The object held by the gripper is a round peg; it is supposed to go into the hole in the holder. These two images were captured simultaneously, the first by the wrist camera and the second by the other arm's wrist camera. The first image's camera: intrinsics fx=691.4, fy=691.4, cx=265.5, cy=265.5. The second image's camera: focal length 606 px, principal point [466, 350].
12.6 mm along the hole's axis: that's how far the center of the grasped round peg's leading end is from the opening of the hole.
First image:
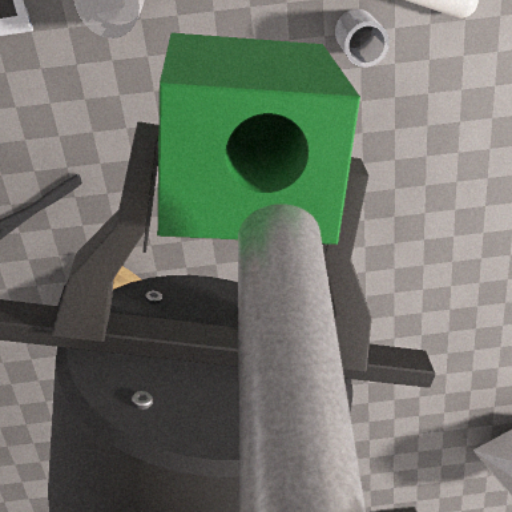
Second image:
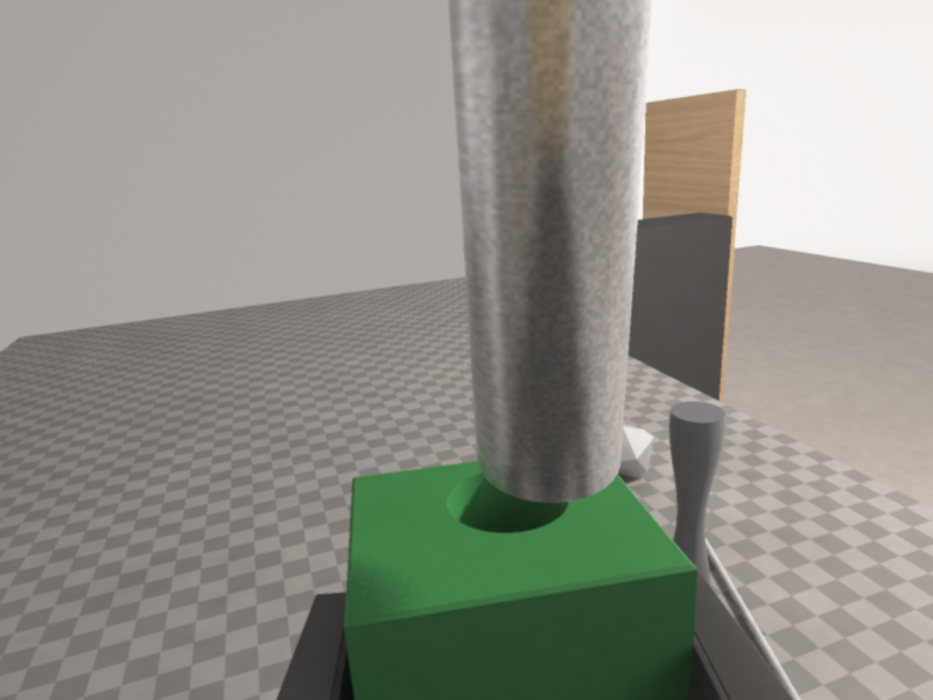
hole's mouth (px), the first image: [267, 154]
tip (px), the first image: [279, 238]
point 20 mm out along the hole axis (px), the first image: [275, 192]
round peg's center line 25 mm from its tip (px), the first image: [286, 326]
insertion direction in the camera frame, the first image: [-0.08, -0.49, 0.87]
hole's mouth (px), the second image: [507, 498]
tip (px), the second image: [547, 454]
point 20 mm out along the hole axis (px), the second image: [500, 364]
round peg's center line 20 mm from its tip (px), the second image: [548, 294]
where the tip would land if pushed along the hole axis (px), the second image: [550, 548]
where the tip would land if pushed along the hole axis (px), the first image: [273, 211]

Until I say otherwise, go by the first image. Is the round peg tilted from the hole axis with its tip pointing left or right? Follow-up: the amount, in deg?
right, 4°

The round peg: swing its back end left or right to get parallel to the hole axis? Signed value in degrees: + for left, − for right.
-4

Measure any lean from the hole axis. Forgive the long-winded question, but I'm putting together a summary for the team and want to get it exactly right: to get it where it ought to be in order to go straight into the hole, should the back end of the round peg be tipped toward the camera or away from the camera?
Toward

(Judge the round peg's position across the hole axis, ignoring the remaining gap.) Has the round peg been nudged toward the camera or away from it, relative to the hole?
Away from it

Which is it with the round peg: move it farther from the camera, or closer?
Move it closer to the camera, 13 mm.
